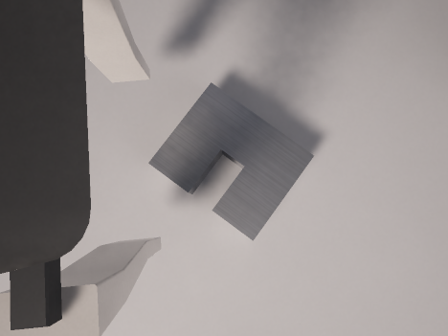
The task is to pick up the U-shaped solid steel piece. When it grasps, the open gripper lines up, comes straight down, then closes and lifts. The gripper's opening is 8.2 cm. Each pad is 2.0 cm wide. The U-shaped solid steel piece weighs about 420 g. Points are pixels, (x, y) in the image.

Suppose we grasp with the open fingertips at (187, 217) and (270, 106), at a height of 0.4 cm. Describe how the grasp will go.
It's held firmly, and lifts cleanly.
